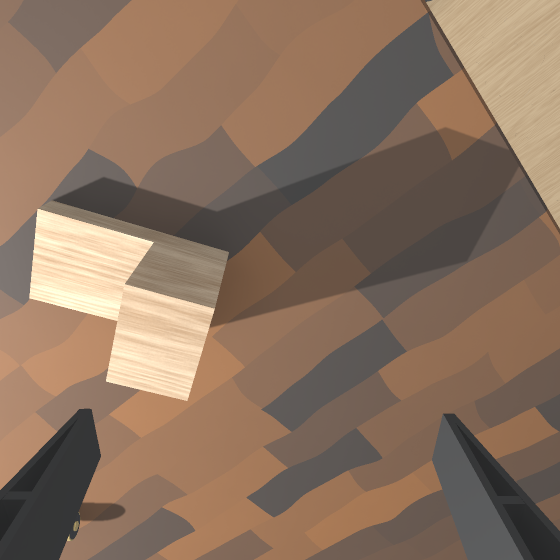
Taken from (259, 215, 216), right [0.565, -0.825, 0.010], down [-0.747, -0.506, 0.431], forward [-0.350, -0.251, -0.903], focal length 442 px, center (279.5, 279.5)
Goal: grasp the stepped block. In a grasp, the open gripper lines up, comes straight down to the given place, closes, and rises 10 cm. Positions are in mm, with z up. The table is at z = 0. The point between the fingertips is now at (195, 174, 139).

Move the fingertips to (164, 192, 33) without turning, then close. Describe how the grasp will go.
It's held firmly, and lifts cleanly.

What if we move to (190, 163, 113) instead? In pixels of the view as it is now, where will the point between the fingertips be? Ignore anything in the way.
(289, 392)

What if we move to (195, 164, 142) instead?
(303, 462)

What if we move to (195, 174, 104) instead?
(269, 350)

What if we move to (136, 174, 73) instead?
(191, 405)
